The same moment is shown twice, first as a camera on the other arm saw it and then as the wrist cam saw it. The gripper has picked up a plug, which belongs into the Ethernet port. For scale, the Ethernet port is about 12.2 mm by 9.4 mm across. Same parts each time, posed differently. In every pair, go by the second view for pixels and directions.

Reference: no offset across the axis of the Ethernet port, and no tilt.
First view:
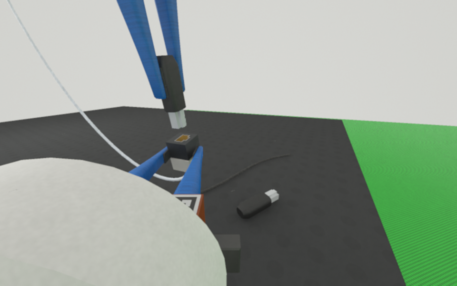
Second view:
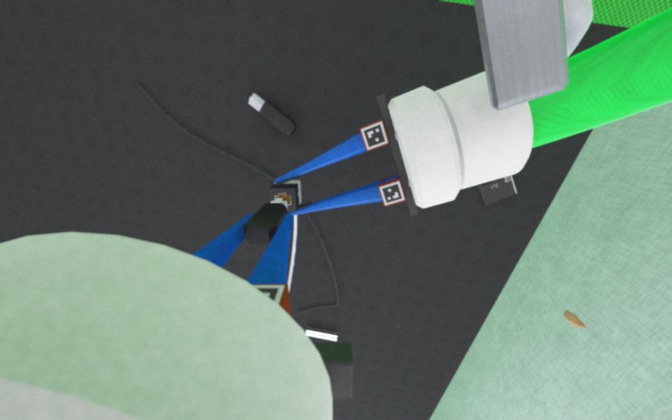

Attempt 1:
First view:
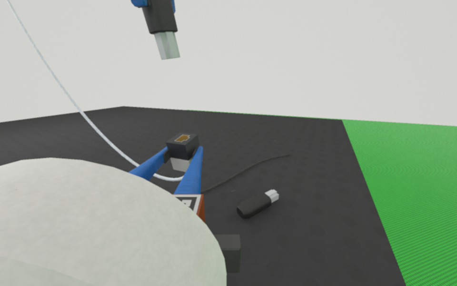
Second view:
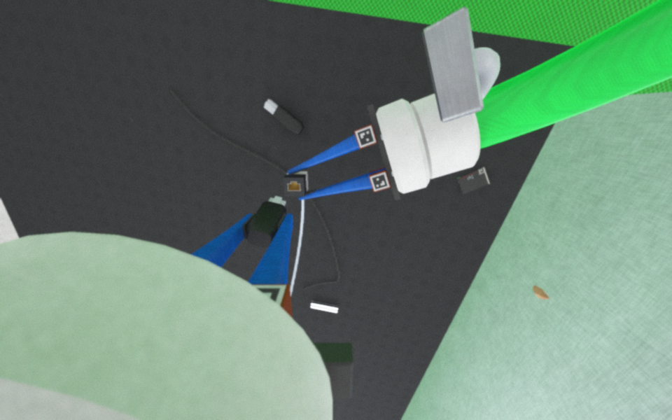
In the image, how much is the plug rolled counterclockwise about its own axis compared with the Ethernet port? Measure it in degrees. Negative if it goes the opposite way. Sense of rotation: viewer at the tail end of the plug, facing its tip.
-17

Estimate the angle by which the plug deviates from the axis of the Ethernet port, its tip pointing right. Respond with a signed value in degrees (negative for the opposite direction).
-3

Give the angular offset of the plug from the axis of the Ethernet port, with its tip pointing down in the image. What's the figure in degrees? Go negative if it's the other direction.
-2
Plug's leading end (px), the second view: x=277, y=203
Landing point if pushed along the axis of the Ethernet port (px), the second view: x=292, y=182
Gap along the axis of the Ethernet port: 63.7 mm

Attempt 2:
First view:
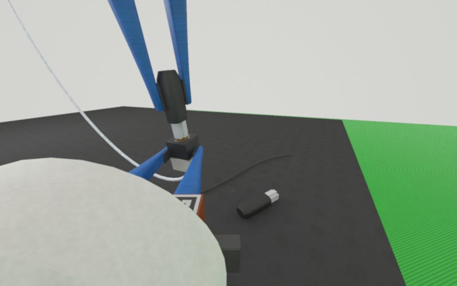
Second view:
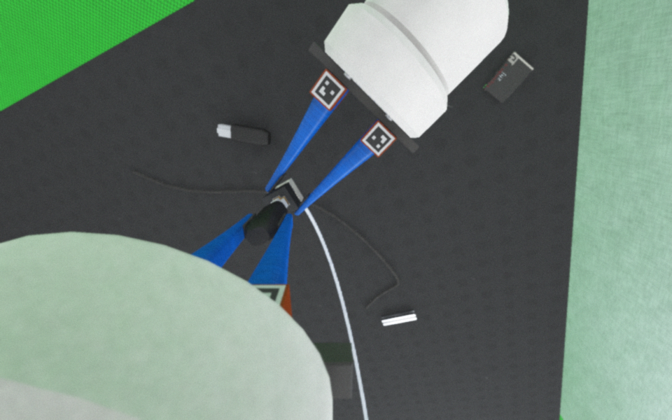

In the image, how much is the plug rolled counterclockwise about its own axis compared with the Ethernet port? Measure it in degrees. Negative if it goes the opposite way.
0

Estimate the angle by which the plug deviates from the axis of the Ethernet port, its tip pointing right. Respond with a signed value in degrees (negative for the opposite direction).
0

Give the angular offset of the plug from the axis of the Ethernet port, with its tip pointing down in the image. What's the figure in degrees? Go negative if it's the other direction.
0
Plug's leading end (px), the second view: x=279, y=205
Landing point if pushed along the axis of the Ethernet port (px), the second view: x=280, y=204
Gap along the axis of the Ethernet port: 2.3 mm
